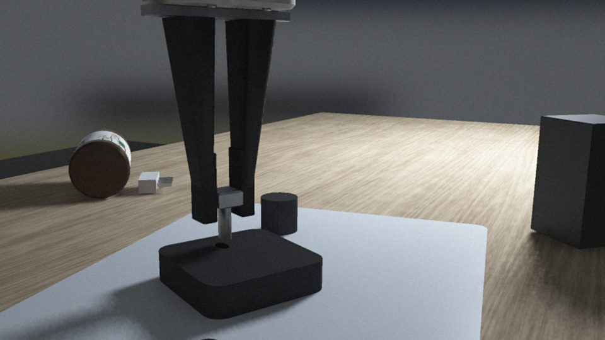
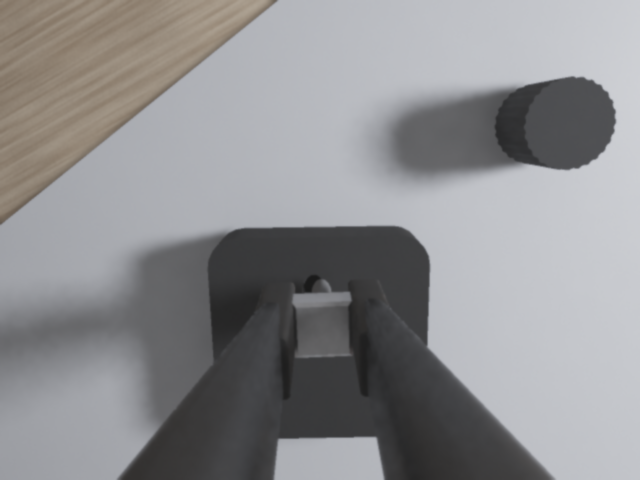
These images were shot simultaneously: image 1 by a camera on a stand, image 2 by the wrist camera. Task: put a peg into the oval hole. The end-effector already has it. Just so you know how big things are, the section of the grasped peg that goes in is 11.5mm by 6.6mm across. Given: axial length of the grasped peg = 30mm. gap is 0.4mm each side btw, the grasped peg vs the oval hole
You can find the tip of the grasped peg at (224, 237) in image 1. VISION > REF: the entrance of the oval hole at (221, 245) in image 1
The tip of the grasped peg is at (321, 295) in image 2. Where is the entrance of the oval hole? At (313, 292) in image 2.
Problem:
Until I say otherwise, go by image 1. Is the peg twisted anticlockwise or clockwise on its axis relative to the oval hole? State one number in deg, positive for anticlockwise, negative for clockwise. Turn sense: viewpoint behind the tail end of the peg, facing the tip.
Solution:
+1

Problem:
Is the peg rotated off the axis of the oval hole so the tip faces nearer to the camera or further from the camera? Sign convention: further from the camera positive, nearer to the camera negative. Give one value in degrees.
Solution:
0

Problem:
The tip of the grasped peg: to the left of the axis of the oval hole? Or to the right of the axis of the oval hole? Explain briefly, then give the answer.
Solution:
Tip at (224, 237), oval hole at (221, 245)
Gap along the axis ≈ 4.7 mm
Pushed straight in, it lands at (225, 244)
Its miss has a component of 3.6 px to the right
Scale that way ≈ 1.67 px/mm
Offset = 3.6 / 1.67 = 2.2 mm
=> Right

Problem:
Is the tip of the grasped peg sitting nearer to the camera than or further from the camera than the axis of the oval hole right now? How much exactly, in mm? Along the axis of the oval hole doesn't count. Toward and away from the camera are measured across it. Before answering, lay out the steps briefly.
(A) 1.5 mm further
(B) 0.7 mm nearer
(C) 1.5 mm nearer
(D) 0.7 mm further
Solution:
Image 1: tip at (224, 237), oval hole at (221, 245)
Image 2: tip at (321, 295), oval hole at (313, 292)
Let g be the gap along the axis, d the offset away from image 1's camera, and s the offset to the right in image 1
s ≈ 2.2 mm
In image 1 it looks 4.9 mm out along the axis: 0.95 g + 0.32 d = 4.9
In image 2 it looks 1.2 mm out along the axis: 0.32 g - 0.85 d + 0.43 s = 1.2
Solving: g = 4.7 mm, d = 1.5 mm
=> A
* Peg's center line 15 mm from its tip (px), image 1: (224, 213)
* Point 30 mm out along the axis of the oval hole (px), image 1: (220, 197)
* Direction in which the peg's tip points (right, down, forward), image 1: [-0.01, 0.98, 0.20]
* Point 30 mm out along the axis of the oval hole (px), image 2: (313, 326)
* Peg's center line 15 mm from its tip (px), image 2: (322, 312)
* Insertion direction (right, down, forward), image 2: [-0.01, -0.22, 0.98]
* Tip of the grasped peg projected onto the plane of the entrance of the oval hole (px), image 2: (321, 291)
